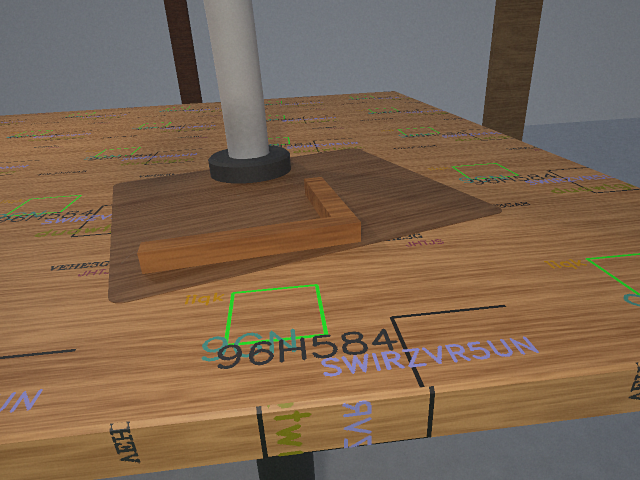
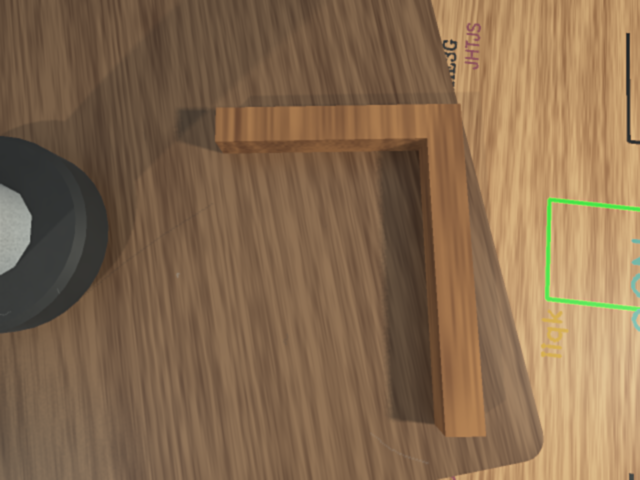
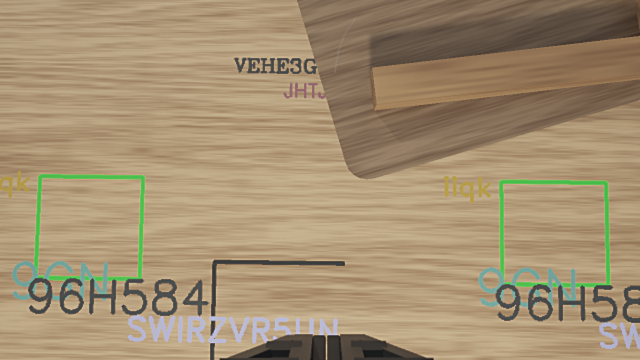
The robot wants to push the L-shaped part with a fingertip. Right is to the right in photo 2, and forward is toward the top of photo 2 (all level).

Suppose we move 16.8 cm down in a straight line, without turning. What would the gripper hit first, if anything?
The table
